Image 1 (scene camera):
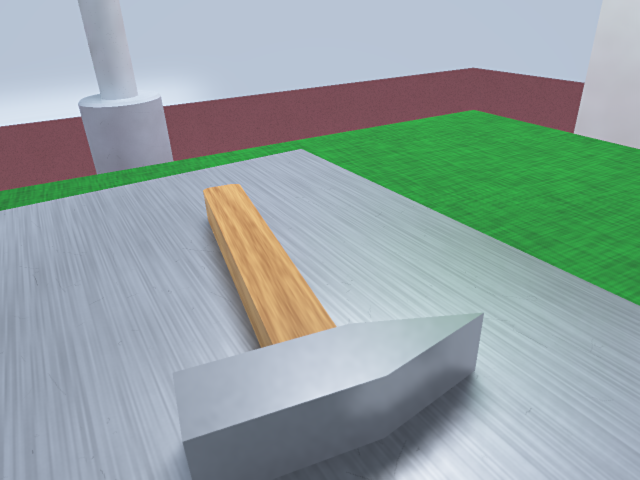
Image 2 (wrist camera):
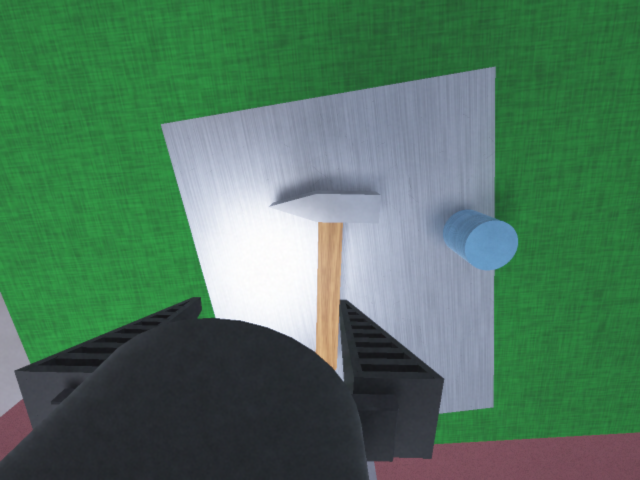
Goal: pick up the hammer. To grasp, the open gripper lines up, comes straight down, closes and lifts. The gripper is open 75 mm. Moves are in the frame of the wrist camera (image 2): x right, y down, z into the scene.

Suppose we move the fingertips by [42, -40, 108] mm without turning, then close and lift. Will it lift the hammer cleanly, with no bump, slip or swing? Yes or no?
Yes
